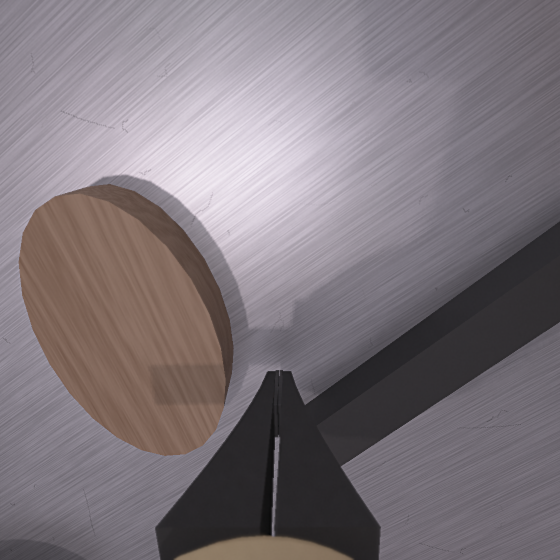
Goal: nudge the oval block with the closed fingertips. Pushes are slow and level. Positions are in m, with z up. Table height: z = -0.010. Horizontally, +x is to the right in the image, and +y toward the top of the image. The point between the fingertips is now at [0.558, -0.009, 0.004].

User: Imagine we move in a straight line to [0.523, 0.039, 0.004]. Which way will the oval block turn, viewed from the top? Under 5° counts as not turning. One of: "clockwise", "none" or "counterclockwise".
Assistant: counterclockwise
